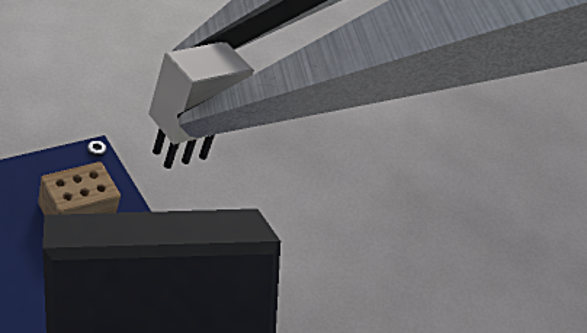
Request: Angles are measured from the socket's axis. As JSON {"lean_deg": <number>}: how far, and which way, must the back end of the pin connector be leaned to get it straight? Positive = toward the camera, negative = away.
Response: {"lean_deg": 4}
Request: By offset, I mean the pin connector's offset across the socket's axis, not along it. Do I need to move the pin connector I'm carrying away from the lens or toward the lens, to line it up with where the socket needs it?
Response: I need to move it away from the lens.
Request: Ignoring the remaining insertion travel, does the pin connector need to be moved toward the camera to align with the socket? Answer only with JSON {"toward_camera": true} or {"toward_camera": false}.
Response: {"toward_camera": false}
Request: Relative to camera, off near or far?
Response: Near
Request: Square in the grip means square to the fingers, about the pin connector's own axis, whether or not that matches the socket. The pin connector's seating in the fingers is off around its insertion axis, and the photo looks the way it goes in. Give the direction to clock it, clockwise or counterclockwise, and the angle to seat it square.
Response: clockwise, 25°
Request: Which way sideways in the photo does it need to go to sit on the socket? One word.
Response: left
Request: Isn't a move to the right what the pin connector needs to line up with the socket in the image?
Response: No
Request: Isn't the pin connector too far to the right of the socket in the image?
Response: Yes
